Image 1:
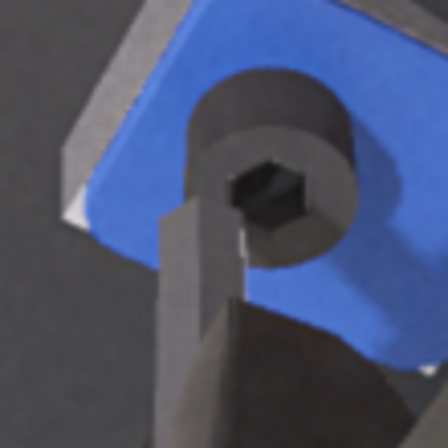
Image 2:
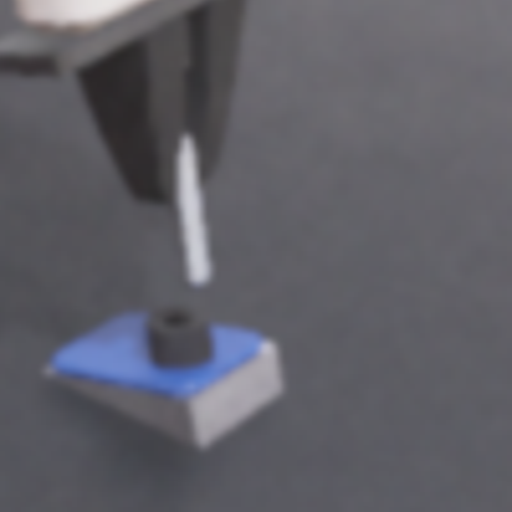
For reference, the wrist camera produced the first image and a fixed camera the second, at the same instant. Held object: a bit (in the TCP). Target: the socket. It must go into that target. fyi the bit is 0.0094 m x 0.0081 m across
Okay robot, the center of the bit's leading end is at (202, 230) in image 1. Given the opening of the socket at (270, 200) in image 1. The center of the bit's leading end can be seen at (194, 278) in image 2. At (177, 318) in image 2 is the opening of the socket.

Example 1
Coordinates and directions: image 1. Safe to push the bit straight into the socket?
Not yet. Roll the bit 3° clockwise, as seen from its back end. Move the bit 7 mm right and 7 mm away from the camera. Then slide it straight in.
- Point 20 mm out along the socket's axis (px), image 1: (273, 316)
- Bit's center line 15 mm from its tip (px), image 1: (204, 324)
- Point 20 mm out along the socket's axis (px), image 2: (170, 253)
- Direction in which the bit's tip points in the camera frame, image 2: [0.15, 0.91, 0.39]
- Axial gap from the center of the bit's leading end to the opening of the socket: 15 mm
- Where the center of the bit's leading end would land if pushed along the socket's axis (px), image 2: (199, 327)
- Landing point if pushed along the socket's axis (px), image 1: (205, 147)
